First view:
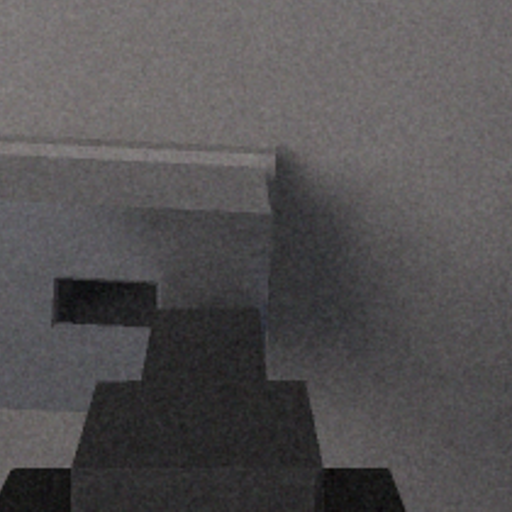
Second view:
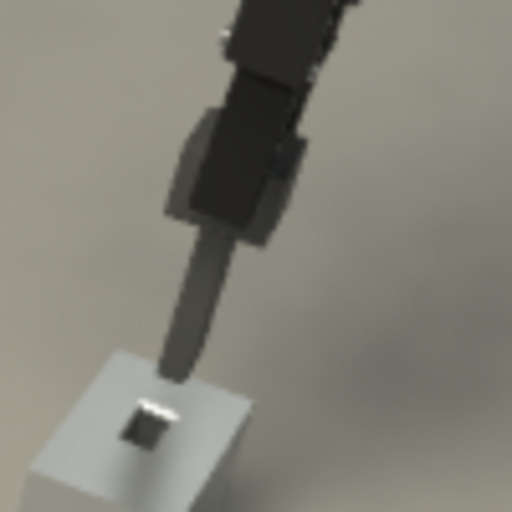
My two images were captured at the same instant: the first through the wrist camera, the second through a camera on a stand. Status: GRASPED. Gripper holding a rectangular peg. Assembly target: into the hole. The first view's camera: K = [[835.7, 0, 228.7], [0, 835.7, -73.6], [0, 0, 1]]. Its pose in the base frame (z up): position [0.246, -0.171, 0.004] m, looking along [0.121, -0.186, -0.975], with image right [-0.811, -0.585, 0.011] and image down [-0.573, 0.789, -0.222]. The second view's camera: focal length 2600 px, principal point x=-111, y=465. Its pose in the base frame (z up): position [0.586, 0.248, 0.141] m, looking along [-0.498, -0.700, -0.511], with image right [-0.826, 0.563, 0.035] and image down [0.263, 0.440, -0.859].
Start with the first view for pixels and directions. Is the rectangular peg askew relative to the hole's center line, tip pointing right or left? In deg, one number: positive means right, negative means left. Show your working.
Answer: Tip at x=206, y=328
30 mm back along its center line: x=203, y=430
If it were straight, that would be at x=201, y=429
The difference has a component of 2.3 px right
At about 7.97 px/mm, that's 2.3 / 7.97 = 0.3 mm
Its rear end leans asin(0.3 / 30) = 1° that way, so its tip points left
Answer: -1

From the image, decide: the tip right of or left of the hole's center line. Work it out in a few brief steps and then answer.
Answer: Tip at x=206, y=328, hole at x=106, y=304
Gap along the axis ≈ 7.3 mm
Pushed straight in, it lands at x=207, y=309
Its miss has a component of 100.0 px right
Scale that way ≈ 5.88 px/mm
Offset = 100.0 / 5.88 = 17.0 mm
Answer: Right
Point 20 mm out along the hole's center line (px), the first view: x=87, y=359
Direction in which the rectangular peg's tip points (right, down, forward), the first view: [-0.01, 0.05, 1.00]
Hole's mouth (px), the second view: x=147, y=426
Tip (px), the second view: x=177, y=366
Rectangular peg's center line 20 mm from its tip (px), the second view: x=200, y=292
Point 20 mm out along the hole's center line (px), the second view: x=169, y=352
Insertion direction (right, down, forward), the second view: [-0.19, 0.81, 0.56]
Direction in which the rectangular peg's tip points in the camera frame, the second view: [-0.20, 0.81, 0.55]
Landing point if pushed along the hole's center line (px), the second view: x=169, y=393

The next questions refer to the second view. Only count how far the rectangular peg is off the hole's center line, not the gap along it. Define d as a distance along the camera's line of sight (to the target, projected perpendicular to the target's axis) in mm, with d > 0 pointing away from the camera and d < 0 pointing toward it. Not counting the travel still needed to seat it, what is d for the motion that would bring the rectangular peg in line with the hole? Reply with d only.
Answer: -17.0

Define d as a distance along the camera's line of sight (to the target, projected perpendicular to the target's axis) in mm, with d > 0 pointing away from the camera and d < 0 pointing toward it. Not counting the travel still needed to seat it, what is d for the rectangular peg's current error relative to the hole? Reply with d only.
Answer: 17.0
